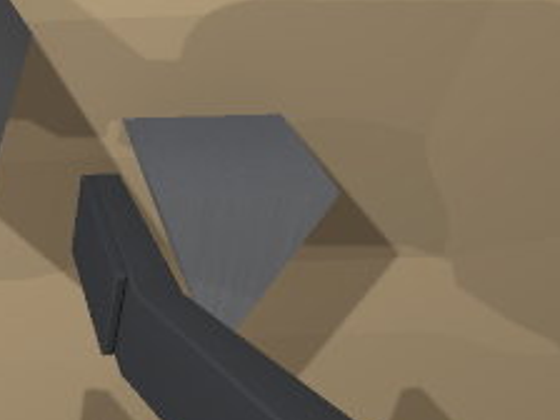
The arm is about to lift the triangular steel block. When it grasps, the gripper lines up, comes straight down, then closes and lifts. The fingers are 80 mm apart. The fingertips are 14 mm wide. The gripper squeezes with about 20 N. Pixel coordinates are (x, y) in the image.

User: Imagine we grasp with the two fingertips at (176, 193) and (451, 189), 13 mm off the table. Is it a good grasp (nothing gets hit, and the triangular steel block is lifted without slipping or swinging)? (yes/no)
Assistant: no
